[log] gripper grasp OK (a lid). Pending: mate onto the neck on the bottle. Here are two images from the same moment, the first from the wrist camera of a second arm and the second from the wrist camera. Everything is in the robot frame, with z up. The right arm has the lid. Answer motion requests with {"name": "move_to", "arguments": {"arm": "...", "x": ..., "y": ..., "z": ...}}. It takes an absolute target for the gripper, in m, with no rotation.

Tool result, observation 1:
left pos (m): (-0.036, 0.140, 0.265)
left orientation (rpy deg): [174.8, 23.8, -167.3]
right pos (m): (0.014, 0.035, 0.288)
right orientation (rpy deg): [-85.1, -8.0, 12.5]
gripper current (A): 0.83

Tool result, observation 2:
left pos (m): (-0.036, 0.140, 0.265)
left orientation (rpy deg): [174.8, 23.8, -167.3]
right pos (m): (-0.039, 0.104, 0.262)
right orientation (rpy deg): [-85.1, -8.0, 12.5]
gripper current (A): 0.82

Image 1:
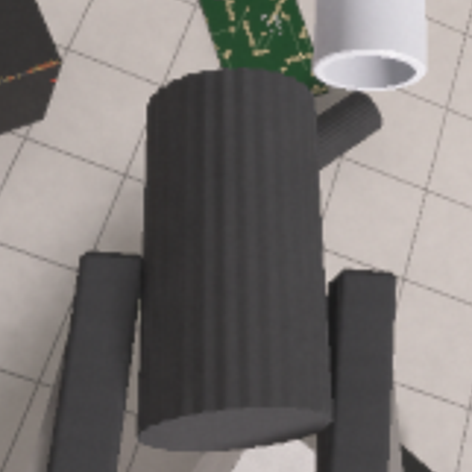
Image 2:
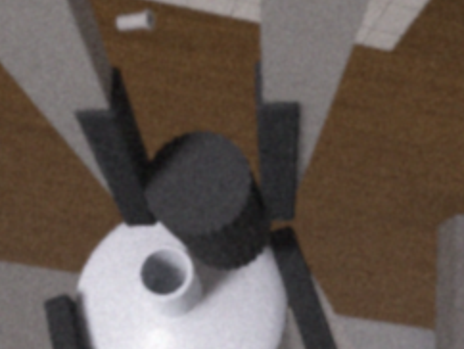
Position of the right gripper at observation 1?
(0.014, 0.035, 0.288)
